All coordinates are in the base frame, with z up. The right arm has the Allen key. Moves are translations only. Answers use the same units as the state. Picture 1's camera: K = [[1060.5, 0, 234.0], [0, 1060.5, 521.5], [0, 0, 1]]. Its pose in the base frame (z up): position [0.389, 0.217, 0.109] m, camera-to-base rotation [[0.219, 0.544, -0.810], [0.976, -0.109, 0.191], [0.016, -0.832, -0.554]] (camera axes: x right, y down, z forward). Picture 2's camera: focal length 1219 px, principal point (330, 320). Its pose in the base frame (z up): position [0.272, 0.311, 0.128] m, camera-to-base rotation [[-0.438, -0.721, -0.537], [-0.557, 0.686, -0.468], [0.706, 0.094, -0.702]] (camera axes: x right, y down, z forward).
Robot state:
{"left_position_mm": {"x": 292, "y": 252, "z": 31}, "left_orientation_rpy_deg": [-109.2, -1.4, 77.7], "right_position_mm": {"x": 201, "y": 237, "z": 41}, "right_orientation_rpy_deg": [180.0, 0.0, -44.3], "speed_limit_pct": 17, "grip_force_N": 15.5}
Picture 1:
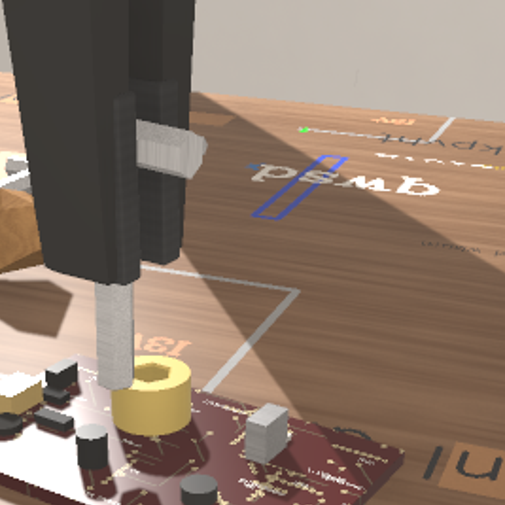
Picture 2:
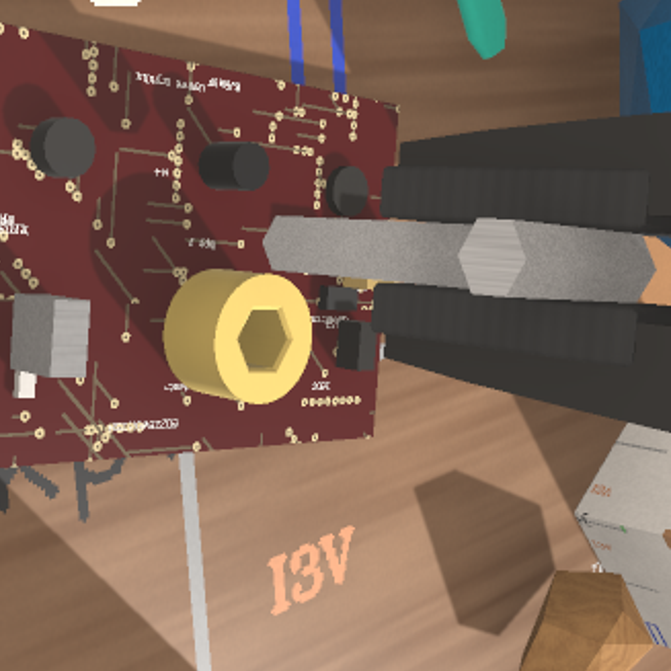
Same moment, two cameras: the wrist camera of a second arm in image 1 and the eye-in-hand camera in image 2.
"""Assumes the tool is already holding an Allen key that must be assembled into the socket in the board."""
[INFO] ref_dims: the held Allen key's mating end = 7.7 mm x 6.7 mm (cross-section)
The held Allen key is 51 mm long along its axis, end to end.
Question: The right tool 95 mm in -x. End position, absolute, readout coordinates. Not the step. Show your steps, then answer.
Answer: Now at {"x": 201, "y": 237, "z": 41}
Move by {"x": -95, "y": 0, "z": 0}
x: 201 - 95 = 106
y: 237 + 0 = 237
z: 41 + 0 = 41
Answer: {"x": 106, "y": 237, "z": 41}
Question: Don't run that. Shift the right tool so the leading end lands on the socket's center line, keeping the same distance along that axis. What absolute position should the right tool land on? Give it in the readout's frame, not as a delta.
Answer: {"x": 192, "y": 245, "z": 41}
